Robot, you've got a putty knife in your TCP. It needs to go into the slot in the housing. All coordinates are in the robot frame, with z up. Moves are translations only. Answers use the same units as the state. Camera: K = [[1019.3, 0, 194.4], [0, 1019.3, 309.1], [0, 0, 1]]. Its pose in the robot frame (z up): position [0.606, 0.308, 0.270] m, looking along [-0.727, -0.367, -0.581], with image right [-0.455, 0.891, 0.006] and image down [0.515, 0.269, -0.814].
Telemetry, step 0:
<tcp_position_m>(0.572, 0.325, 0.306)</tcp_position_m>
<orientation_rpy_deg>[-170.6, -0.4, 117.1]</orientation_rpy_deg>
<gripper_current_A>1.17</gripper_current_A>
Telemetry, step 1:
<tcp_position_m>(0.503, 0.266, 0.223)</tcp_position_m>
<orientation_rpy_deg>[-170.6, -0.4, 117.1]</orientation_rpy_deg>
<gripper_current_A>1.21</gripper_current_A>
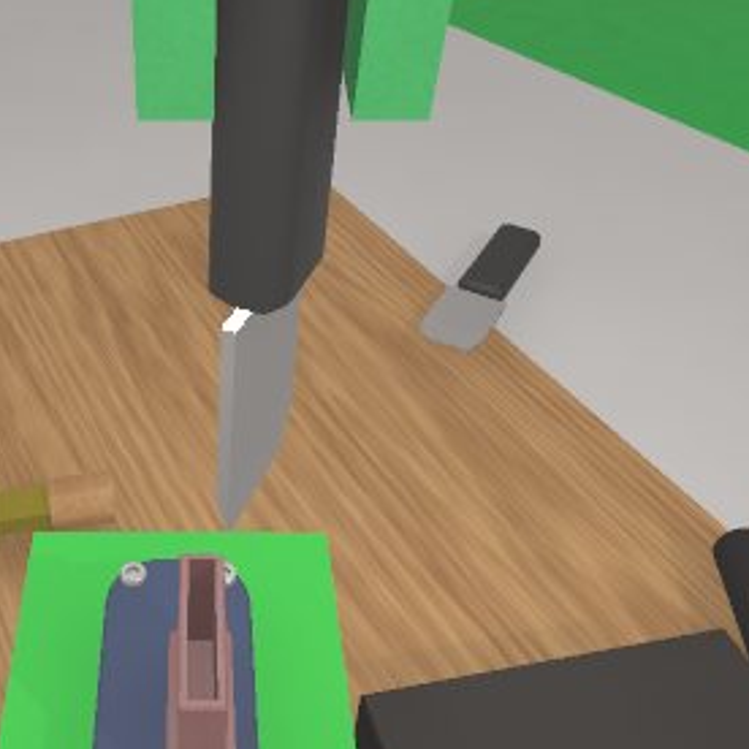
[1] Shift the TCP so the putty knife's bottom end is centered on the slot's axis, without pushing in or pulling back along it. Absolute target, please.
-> (0.510, 0.261, 0.223)
